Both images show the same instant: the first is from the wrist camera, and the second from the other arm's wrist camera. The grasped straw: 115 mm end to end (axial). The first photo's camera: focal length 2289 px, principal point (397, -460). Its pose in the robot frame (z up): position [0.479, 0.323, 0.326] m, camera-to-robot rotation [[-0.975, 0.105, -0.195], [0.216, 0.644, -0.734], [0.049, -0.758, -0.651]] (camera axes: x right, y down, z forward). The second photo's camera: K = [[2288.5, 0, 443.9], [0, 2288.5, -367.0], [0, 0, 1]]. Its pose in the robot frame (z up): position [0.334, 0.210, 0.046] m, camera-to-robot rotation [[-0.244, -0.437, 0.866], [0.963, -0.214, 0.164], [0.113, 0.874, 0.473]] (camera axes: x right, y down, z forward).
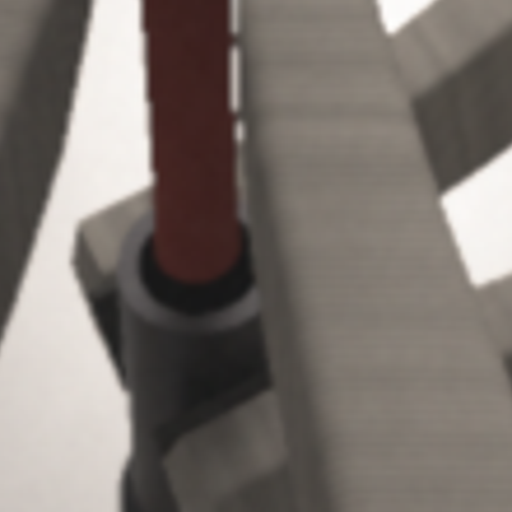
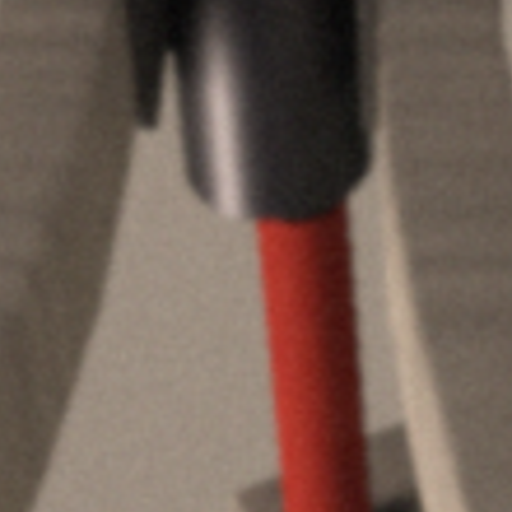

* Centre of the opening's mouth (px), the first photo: (200, 261)
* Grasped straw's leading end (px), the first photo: (197, 245)
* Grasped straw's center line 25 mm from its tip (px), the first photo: (187, 39)
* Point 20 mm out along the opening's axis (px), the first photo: (192, 103)
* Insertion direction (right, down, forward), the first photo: [-0.02, 0.80, 0.60]
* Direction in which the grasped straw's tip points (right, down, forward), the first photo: [-0.02, 0.80, 0.59]
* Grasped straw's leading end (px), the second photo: (301, 191)
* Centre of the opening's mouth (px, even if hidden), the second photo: (279, 155)
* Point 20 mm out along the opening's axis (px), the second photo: (298, 359)
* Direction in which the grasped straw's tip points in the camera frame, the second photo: [-0.04, -0.88, -0.47]
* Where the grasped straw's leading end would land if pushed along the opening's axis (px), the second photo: (297, 149)
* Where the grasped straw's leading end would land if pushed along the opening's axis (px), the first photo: (199, 275)
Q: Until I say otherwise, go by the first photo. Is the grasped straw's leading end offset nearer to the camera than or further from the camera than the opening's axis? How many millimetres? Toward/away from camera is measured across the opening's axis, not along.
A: Nearer, 1.4 mm
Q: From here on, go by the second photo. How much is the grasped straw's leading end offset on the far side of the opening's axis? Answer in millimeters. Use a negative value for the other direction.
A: 0.5
